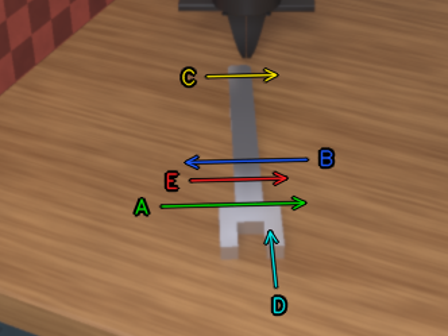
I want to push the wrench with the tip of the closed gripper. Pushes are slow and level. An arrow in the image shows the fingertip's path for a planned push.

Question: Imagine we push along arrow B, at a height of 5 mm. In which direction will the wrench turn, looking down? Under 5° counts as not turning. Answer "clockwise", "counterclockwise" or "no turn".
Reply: clockwise
